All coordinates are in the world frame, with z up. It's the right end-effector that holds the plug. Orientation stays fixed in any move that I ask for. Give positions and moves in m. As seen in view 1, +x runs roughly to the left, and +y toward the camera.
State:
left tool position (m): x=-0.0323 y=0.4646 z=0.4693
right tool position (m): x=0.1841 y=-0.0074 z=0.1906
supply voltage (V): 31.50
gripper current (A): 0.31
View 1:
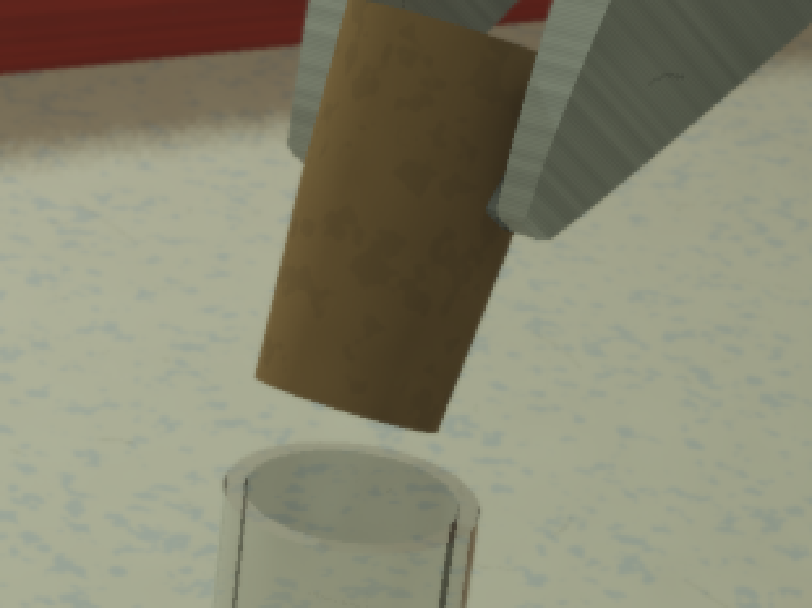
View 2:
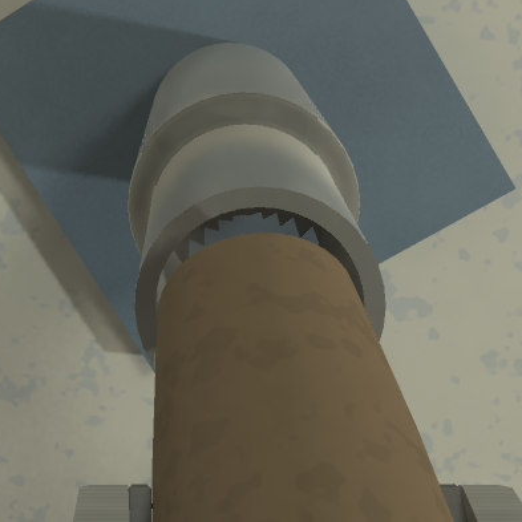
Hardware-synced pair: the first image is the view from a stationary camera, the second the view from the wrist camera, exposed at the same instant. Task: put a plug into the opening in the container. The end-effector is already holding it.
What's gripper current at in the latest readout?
0.31 A
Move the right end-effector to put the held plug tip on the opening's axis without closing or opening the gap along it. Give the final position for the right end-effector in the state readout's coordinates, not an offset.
x=0.1823 y=-0.0108 z=0.1906
